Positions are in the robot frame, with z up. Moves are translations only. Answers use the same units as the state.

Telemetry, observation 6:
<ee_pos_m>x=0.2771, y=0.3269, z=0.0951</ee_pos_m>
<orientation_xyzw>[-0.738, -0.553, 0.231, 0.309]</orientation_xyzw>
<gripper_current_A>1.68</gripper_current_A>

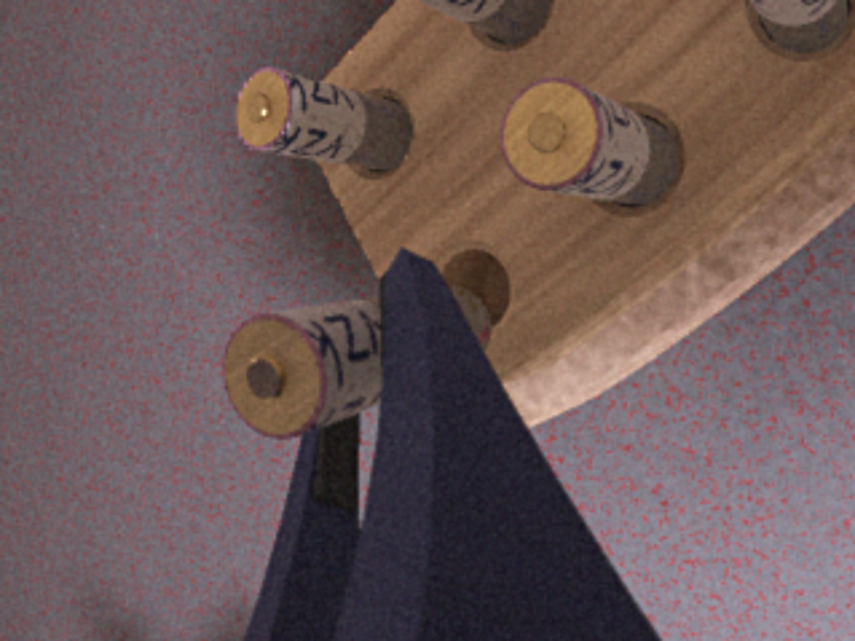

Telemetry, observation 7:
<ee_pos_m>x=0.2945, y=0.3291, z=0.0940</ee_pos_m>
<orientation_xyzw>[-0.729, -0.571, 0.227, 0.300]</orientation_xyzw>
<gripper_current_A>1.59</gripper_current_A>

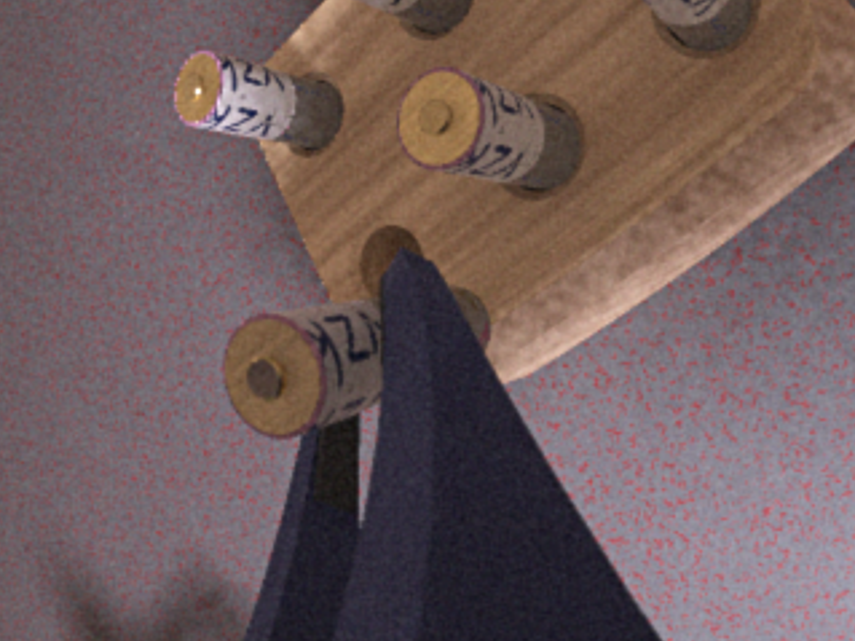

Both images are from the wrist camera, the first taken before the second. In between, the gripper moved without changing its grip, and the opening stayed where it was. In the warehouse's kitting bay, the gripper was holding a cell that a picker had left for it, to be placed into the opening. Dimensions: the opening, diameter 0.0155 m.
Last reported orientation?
[-0.729, -0.571, 0.227, 0.300]

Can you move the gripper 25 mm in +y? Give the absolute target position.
x=0.2945, y=0.3541, z=0.0940
